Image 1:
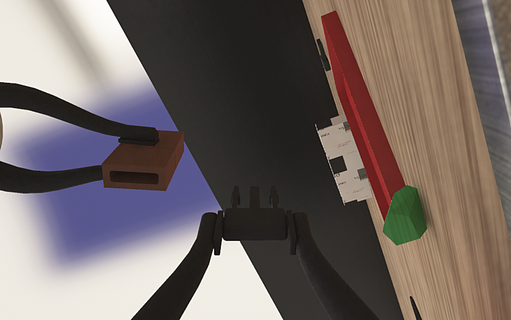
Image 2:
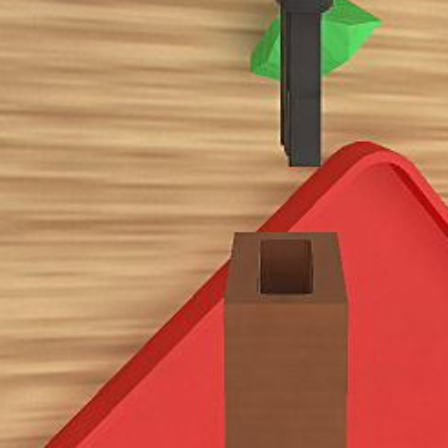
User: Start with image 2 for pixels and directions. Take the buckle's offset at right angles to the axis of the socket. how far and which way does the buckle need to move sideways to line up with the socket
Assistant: 1.9 mm left
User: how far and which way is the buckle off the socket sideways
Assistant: 1.9 mm right
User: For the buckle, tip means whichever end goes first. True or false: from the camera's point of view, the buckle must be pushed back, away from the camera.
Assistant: False
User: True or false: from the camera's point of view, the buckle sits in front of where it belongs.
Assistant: False
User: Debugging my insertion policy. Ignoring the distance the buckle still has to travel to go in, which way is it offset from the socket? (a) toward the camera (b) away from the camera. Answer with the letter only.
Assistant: b
